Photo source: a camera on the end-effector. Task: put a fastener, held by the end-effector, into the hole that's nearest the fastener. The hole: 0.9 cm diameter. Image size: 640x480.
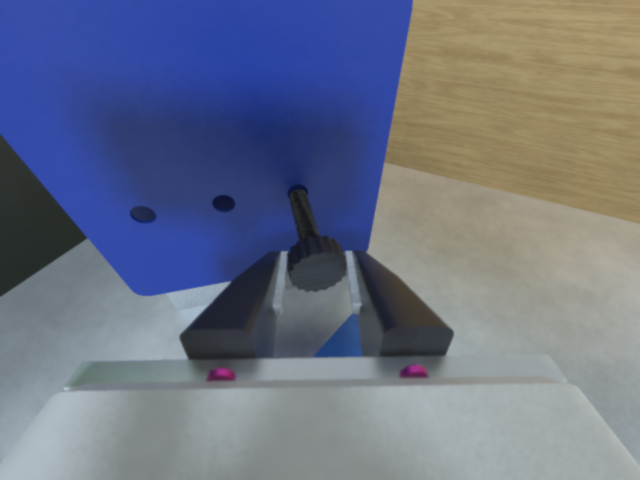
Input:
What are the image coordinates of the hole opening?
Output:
(297, 193)
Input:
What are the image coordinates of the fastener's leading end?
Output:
(298, 196)
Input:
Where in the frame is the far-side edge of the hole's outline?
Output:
(300, 201)
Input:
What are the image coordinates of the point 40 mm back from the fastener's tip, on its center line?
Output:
(317, 267)
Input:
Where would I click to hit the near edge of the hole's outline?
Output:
(295, 185)
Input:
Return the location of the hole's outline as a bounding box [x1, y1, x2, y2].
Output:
[287, 184, 307, 201]
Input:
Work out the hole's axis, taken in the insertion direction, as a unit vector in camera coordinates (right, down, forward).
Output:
[-0.23, -0.70, 0.68]
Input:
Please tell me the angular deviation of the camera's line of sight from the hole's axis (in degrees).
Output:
37.1°
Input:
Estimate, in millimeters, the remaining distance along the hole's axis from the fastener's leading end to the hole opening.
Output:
1.6 mm
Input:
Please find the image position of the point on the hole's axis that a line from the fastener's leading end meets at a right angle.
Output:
(298, 195)
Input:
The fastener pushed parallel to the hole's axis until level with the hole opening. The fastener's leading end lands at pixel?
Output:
(297, 194)
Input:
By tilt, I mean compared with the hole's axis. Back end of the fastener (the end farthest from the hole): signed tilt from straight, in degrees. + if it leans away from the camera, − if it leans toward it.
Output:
-2.0°
